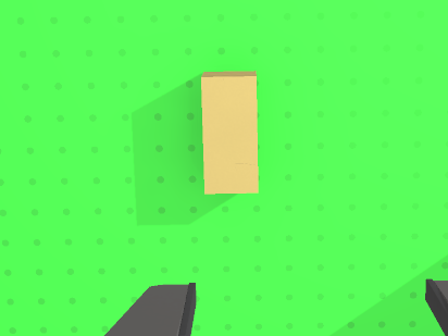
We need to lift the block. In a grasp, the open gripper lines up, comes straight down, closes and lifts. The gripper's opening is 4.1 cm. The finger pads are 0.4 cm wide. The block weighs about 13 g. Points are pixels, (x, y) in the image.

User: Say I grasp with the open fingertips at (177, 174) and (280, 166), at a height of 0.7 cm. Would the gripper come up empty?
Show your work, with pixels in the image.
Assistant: Way in: clear.
The fingers overlap it by 0.9 cm from their tips.
Width at the pads: 2.0 cm
Once gripped, the pads press on it about 5° from head-on.
Weight: about 13 g
Center of mass: (230, 131), 1.6 cm horizontally from the middle of where it's gripped
The pads can hold that.
Answer: No.
